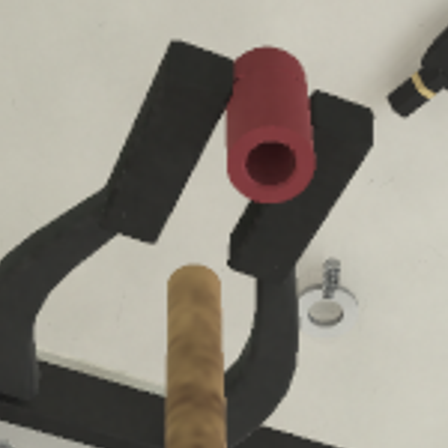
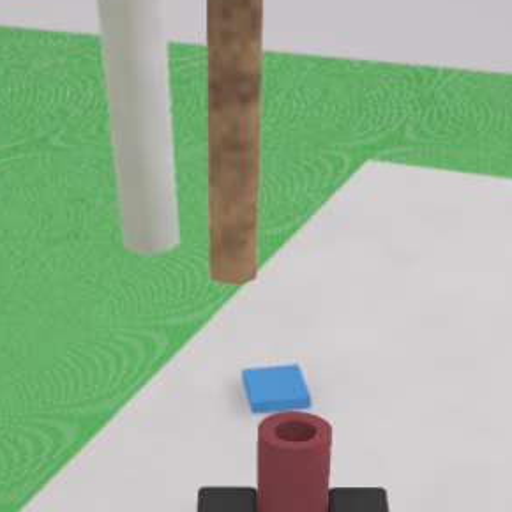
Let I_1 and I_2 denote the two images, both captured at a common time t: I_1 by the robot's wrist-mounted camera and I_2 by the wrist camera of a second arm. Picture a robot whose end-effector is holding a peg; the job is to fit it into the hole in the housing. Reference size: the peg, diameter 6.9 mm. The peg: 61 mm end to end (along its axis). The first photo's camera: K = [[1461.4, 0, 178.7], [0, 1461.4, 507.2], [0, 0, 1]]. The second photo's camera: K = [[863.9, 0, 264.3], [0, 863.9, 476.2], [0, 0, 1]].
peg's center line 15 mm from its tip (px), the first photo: (194, 361)
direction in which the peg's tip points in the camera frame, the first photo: [0.00, -0.72, 0.70]
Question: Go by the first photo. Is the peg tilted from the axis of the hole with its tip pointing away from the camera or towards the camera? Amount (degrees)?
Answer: 1° towards
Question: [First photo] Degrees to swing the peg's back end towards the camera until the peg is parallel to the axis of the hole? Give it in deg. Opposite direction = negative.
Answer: 1
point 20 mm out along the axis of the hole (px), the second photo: (298, 316)
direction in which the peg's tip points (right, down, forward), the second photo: [-0.03, 0.83, 0.56]
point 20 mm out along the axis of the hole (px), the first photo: (275, 246)
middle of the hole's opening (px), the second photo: (294, 429)
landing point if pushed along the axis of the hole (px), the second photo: (234, 442)
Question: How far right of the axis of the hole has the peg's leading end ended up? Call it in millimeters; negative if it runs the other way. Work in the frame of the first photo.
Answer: -11
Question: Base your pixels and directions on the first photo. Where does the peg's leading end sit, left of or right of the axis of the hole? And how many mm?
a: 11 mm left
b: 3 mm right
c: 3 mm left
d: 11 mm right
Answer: a
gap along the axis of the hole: 28 mm
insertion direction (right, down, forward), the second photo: [-0.01, 0.84, 0.55]
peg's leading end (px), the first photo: (194, 286)
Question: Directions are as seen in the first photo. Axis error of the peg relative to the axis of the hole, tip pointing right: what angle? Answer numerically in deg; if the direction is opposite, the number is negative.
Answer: -1
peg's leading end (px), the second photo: (233, 275)
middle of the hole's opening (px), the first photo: (270, 165)
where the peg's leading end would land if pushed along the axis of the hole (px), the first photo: (194, 168)
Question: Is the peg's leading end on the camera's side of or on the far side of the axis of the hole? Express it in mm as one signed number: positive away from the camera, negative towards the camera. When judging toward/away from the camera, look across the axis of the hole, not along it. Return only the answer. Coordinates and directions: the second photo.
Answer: -4
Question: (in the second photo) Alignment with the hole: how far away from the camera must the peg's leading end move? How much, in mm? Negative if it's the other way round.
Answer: 4
